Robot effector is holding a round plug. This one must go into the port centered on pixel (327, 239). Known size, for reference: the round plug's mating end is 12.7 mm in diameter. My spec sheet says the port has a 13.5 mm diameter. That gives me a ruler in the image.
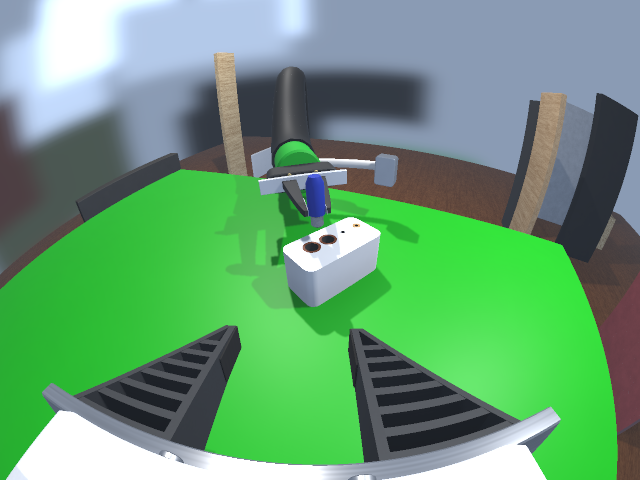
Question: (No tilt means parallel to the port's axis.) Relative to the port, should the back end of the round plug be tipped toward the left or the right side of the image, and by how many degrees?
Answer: Toward the right side, 2 degrees

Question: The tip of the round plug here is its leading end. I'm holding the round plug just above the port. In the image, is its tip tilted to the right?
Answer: Yes

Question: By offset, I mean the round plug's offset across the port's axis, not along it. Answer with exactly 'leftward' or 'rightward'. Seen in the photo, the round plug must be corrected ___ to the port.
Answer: rightward

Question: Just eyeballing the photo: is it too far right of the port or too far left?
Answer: It's too far left.
